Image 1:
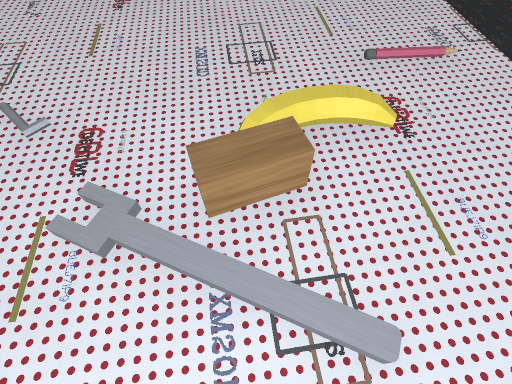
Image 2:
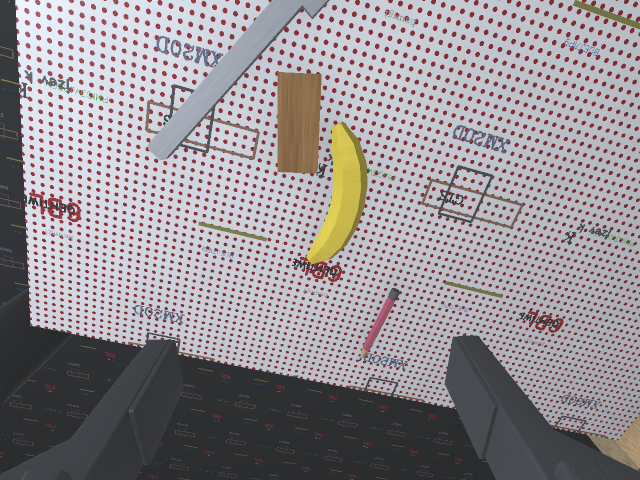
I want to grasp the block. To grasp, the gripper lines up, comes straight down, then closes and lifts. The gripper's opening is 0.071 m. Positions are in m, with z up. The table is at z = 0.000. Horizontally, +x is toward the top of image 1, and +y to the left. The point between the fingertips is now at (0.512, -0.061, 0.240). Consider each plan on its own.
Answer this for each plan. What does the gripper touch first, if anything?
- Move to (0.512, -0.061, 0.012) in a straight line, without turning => The banana
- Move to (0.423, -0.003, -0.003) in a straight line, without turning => The block
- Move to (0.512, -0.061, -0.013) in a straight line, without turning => The banana
